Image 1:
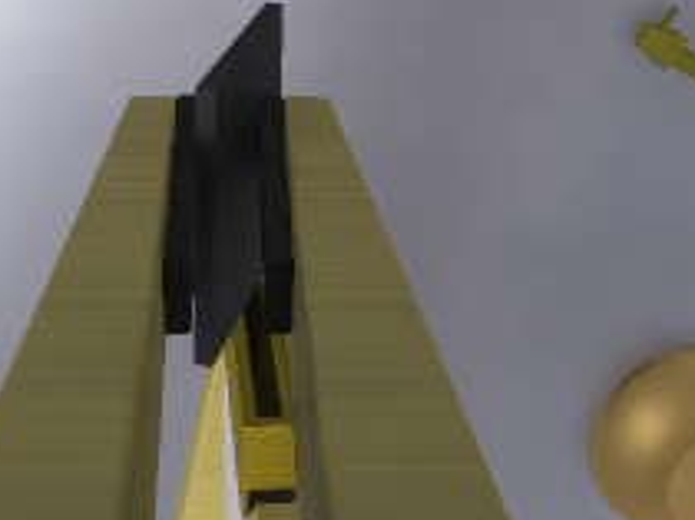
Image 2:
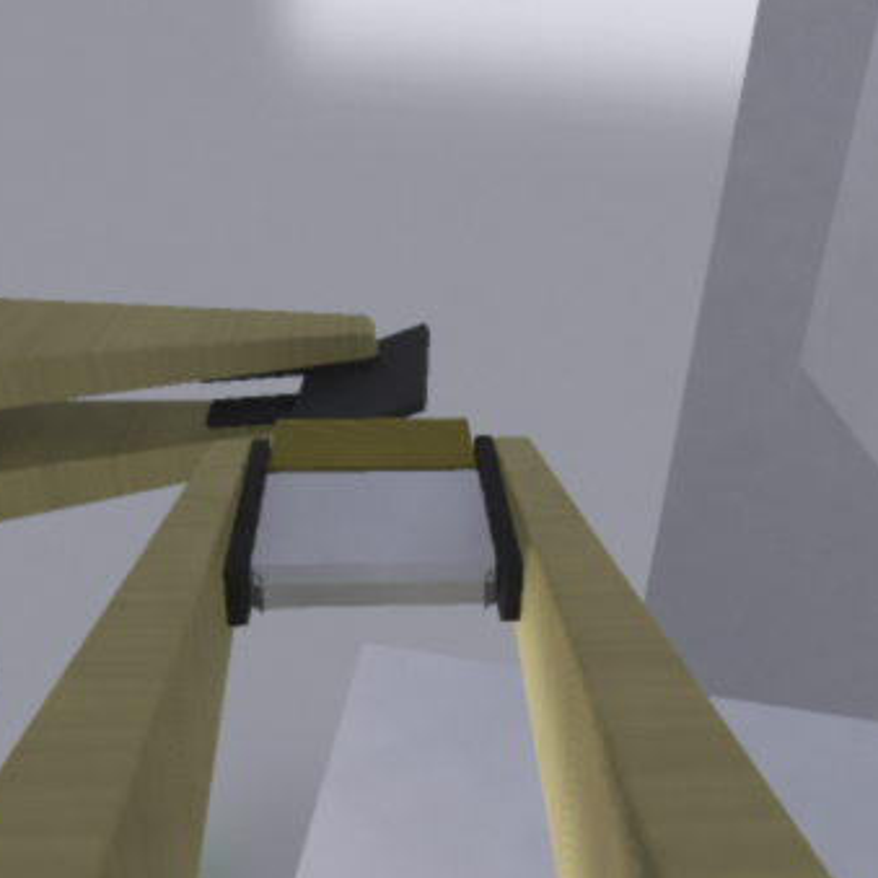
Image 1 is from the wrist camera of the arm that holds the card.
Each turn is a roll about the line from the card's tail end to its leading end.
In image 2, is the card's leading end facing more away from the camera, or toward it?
toward
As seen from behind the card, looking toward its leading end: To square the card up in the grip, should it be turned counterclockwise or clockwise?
counterclockwise
